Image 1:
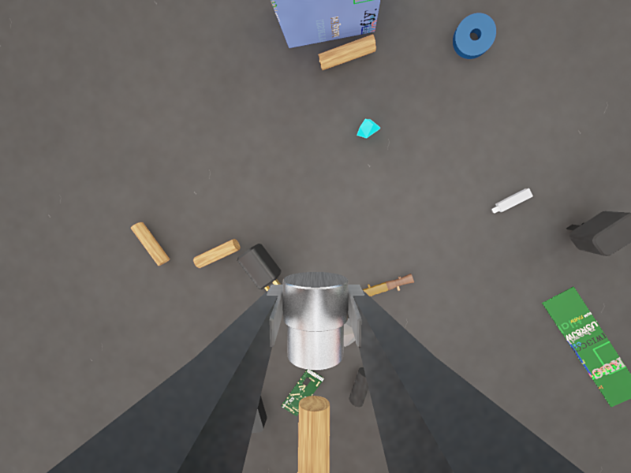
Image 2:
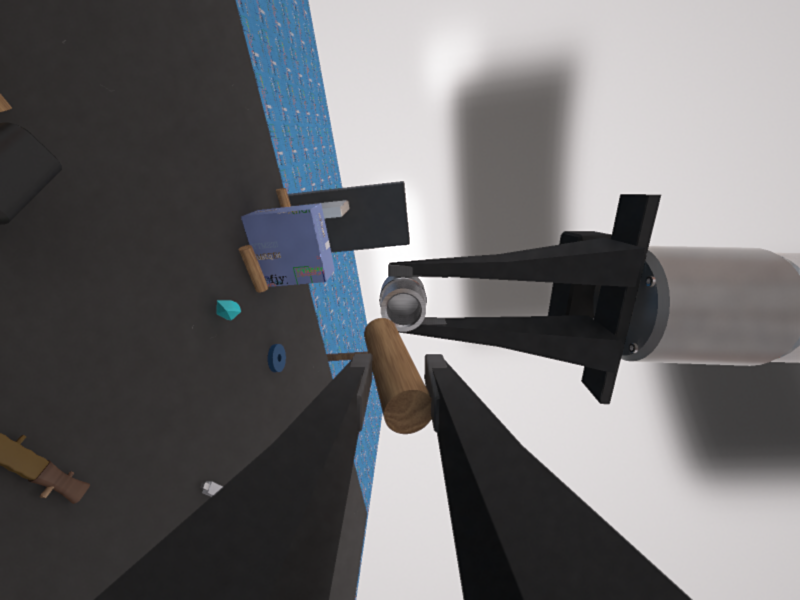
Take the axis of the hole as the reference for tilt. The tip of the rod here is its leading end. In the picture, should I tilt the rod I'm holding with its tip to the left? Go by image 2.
No
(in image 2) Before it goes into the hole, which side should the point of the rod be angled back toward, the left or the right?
It should be angled back toward the right.
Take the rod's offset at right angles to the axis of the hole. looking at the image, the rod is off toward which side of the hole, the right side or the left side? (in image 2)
the left side
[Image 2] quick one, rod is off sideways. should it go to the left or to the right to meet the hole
to the right
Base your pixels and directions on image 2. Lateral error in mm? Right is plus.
-10 mm
